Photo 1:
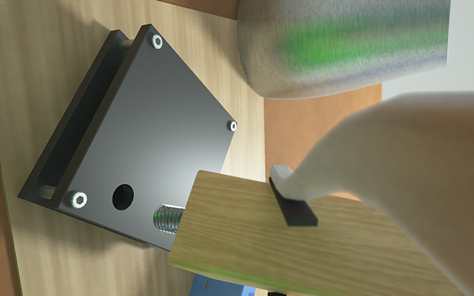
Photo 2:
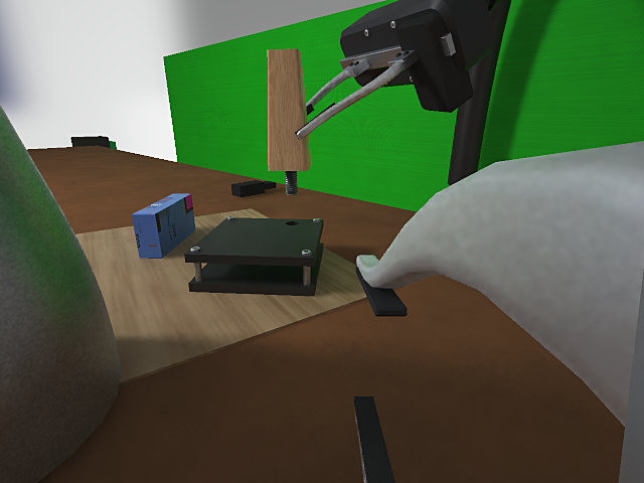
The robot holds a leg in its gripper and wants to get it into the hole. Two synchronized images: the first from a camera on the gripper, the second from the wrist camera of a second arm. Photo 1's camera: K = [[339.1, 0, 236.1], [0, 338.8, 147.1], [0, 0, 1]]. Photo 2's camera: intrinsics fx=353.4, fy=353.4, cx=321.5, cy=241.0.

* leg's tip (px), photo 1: (161, 217)
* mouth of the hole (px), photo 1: (123, 197)
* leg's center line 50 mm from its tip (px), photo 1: (284, 242)
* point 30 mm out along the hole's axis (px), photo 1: (177, 208)
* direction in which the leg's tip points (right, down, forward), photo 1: [-0.86, -0.05, 0.51]
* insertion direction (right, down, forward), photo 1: [-0.84, -0.07, 0.53]
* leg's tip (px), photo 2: (292, 194)
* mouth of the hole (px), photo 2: (292, 223)
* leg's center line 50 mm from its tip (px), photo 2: (288, 130)
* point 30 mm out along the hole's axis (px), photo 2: (291, 187)
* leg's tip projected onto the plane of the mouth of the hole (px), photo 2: (292, 222)
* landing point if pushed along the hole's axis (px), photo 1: (119, 206)
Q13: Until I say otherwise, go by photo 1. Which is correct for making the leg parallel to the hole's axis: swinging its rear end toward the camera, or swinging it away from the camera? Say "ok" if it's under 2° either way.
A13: ok
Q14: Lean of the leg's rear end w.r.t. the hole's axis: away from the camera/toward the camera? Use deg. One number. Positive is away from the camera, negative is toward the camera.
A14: 1.3
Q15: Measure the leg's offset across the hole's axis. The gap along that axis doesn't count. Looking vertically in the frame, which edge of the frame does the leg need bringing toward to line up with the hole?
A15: The top edge
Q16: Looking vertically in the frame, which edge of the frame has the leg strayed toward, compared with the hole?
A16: The bottom edge
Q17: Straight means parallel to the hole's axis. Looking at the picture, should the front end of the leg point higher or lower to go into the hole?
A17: higher
